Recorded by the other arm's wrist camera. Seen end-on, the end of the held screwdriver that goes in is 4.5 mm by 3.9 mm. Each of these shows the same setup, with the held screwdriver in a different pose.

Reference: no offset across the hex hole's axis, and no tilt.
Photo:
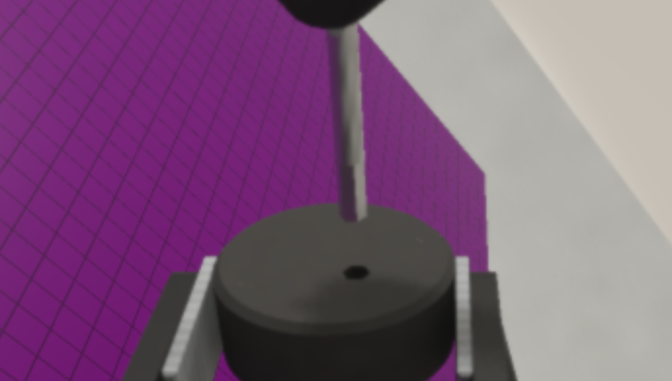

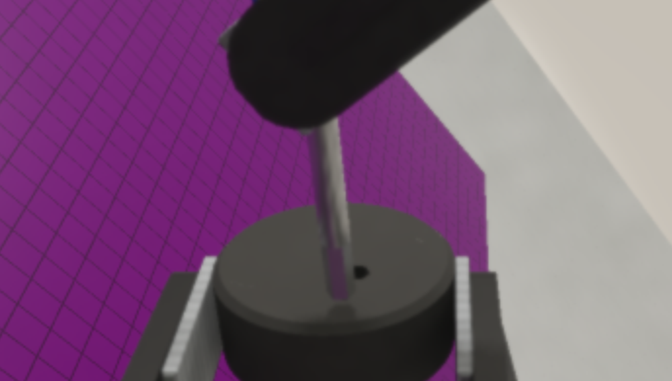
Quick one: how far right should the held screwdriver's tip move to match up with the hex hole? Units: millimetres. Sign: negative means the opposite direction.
2.5
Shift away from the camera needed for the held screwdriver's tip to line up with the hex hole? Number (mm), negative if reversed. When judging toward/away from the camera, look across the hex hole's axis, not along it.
9.9
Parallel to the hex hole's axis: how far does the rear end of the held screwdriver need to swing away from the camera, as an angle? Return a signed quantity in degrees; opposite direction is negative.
4
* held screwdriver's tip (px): (341, 293)

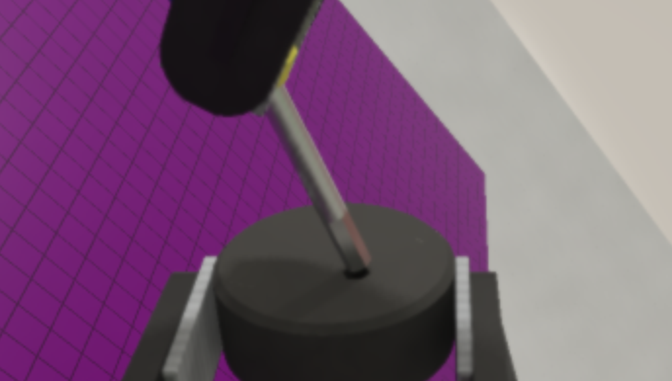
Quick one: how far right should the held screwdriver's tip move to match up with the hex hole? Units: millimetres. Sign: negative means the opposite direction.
-0.7
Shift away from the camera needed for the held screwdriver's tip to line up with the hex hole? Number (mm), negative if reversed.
-0.8
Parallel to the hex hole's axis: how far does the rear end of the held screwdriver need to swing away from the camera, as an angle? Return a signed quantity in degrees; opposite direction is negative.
-3
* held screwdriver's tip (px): (359, 265)

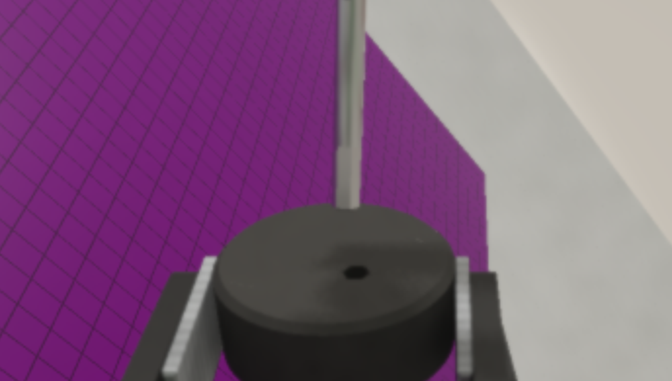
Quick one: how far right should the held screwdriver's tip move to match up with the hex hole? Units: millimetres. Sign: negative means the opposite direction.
1.1
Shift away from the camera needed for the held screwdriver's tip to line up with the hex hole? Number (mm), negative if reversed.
-0.6
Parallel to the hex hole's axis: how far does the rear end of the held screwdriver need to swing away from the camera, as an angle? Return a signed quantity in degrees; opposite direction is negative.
-14
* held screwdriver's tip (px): (345, 207)

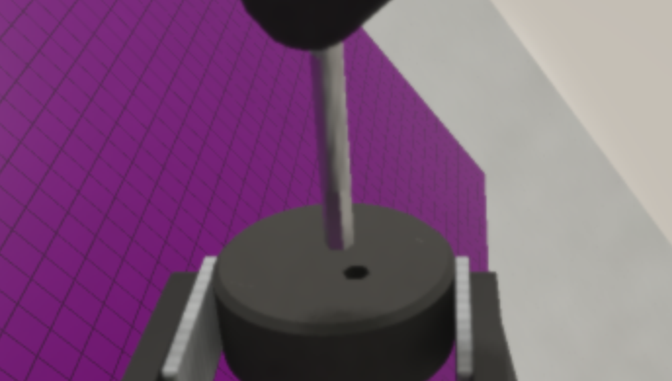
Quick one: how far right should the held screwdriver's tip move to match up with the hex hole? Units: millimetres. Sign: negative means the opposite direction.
2.3
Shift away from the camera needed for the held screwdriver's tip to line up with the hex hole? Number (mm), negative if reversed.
9.1
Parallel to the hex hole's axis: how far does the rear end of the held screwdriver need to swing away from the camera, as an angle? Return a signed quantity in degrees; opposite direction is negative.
0
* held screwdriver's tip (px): (339, 244)

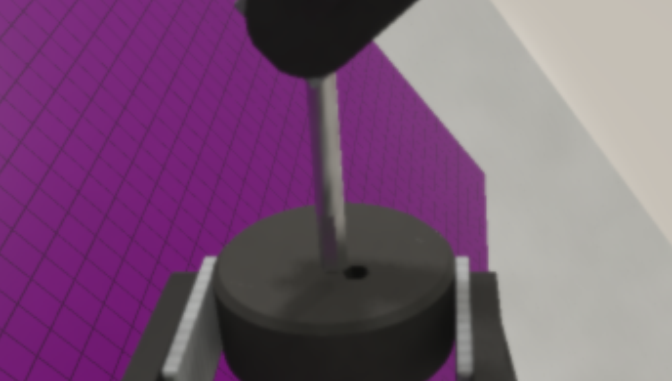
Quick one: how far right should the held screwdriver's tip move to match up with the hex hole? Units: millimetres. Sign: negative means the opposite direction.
3.6
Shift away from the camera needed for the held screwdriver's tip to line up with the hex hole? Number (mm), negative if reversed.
1.1
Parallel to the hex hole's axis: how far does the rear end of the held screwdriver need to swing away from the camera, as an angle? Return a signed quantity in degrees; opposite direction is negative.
-6
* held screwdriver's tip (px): (334, 268)

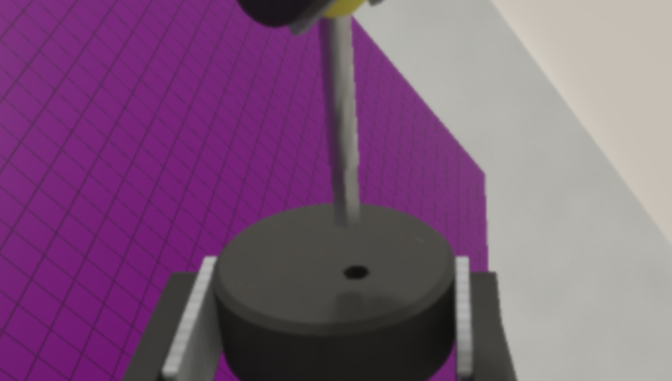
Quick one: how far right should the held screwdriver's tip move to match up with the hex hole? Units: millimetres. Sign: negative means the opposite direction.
0.9
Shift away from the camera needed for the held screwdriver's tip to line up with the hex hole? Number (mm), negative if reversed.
3.6
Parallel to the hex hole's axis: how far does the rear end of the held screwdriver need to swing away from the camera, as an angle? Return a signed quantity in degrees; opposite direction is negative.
0
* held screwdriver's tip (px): (347, 221)

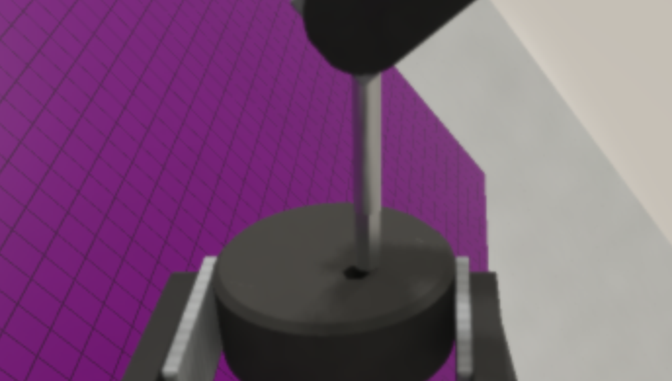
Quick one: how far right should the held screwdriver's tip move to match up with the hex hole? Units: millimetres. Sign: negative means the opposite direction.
-1.9
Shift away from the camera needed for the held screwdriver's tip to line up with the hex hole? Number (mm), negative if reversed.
-0.9
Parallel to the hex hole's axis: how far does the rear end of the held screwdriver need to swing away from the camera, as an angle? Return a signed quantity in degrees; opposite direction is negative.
-8
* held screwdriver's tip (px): (367, 266)
